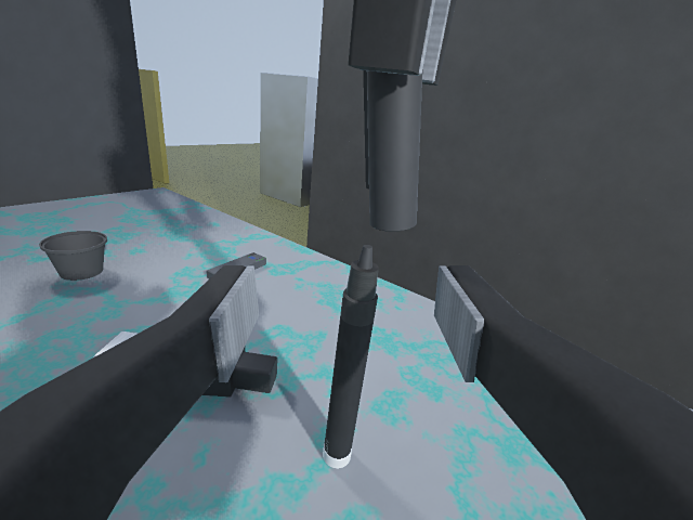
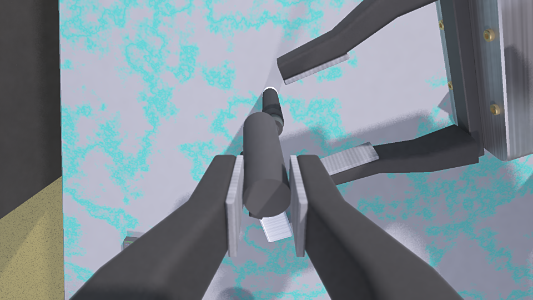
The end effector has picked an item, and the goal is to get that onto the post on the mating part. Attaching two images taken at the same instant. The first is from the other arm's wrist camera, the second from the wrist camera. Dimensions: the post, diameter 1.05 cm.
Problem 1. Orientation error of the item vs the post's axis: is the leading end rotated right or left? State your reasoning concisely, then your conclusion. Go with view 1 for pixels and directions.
Leading end at (392, 223)
30 mm back along its center line: (393, 128)
If it were straight, that would be at (409, 128)
The difference has a component of 15.8 px left
At about 3.37 px/mm, that's 15.8 / 3.37 = 4.7 mm
Its back end leans asin(4.7 / 30) = 9° that way, so its leading end points right
Answer: right

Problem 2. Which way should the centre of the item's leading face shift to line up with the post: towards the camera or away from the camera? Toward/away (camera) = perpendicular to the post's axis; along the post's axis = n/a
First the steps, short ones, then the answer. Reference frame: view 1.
View 1: leading end at (392, 223), post at (367, 246)
View 2: leading end at (259, 127), post at (274, 133)
Let g be the gap along the axis, d the offset away from view 1's camera, and s the offset to the right in view 1
s ≈ 7.0 mm
In view 1 it looks 8.7 mm out along the axis: 0.93 g + 0.37 d - 0.01 s = 8.7
In view 2 it looks -6.5 mm across the axis (right is positive): -0.99 d - 0.15 s = -6.5
Solving: g = 7.2 mm, d = 5.5 mm
Answer: towards
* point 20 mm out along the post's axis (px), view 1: (376, 186)
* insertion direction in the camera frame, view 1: [-0.11, 0.90, 0.42]
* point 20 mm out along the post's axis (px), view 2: (275, 146)
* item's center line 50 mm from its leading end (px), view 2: (266, 191)
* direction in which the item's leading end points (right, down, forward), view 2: [-0.07, -0.49, 0.87]
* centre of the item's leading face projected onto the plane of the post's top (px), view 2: (259, 122)
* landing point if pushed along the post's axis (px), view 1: (389, 243)

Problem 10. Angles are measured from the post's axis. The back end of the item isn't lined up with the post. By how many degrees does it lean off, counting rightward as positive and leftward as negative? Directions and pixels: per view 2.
+3°

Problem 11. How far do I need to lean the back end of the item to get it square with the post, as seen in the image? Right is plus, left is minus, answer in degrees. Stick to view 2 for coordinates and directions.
-3°
